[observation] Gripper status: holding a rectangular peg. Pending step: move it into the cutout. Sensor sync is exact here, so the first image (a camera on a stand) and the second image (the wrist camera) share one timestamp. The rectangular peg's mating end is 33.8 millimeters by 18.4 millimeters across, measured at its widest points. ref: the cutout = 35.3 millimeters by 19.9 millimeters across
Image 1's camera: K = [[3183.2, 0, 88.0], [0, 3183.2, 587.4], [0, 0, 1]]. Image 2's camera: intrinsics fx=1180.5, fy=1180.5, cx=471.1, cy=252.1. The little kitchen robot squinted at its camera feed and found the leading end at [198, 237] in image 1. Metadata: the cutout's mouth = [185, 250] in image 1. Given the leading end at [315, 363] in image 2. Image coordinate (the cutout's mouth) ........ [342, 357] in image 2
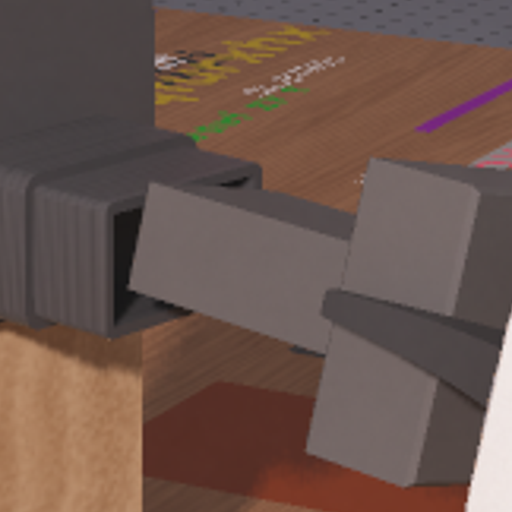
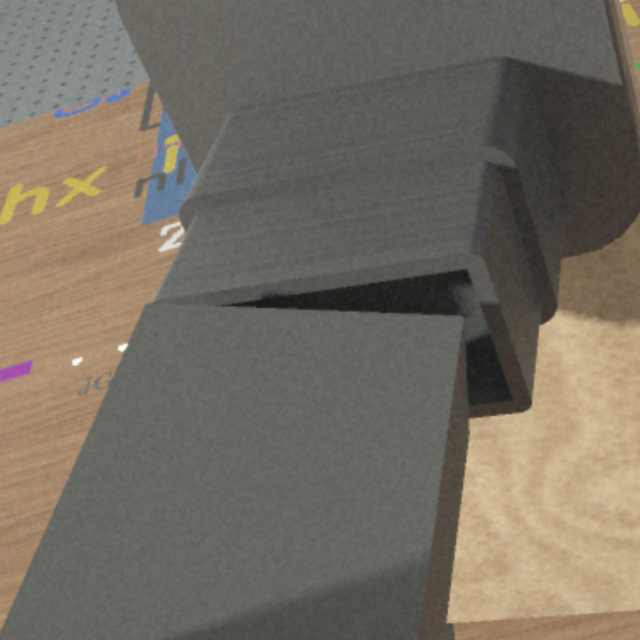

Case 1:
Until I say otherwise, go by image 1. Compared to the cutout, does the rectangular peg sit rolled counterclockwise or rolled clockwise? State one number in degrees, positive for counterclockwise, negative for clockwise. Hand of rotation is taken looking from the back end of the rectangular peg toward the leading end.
-14
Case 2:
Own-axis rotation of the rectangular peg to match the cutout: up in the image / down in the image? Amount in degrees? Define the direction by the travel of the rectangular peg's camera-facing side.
down, 14°
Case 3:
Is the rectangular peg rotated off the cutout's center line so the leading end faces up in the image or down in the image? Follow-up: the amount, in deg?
up, 2°
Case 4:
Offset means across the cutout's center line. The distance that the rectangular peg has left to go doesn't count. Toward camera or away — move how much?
2.3 mm away from the camera.
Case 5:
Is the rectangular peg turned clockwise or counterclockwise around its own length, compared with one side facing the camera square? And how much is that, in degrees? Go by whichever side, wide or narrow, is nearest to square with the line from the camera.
counterclockwise, 9°
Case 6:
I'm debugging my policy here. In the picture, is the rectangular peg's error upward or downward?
Upward
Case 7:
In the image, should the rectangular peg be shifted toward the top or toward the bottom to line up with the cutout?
Toward the bottom
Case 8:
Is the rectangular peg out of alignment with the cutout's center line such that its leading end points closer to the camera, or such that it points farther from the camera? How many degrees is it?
closer, 1°
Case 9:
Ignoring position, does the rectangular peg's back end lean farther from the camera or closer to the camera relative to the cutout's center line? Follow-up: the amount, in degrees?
farther, 1°
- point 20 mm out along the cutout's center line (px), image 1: [272, 273]
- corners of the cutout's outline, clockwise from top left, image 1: [114, 214], [254, 174], [252, 283], [114, 327]
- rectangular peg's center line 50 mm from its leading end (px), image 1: [427, 309]
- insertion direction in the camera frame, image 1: [-0.71, -0.26, 0.65]
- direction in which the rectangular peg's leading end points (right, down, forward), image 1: [-0.72, -0.30, 0.63]
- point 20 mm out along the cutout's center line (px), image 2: [304, 492]
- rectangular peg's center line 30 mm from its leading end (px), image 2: [251, 599]
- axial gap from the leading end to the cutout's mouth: 0.43 cm
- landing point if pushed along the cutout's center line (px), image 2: [323, 337]
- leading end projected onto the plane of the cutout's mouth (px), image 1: [180, 232]
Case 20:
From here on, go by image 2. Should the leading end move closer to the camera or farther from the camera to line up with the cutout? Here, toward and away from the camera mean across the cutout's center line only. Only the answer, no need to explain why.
farther
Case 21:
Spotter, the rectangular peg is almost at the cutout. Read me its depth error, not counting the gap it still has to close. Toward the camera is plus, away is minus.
+2.2 mm
